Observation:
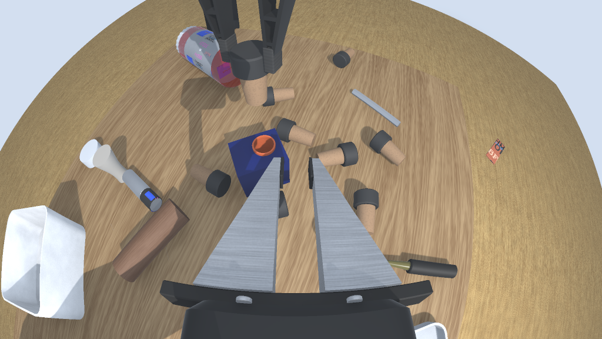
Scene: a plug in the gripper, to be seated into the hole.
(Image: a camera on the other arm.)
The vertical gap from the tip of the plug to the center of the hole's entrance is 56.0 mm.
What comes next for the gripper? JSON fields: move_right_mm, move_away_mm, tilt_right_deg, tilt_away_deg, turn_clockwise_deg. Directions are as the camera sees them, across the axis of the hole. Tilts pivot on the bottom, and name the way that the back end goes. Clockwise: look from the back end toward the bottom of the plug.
{"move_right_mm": -0.2, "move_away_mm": 0.0, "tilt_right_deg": 0, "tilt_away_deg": 0, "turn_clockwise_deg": 0}
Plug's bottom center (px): [256, 98]
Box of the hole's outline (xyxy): [253, 136, 273, 153]
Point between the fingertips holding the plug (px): [251, 62]
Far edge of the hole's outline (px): [262, 136]
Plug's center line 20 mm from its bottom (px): [253, 76]
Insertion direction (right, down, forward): [-0.03, 0.49, 0.87]
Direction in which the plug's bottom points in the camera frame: [-0.04, 0.49, 0.87]
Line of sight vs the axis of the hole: 36 degrees
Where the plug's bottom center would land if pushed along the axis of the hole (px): [263, 144]
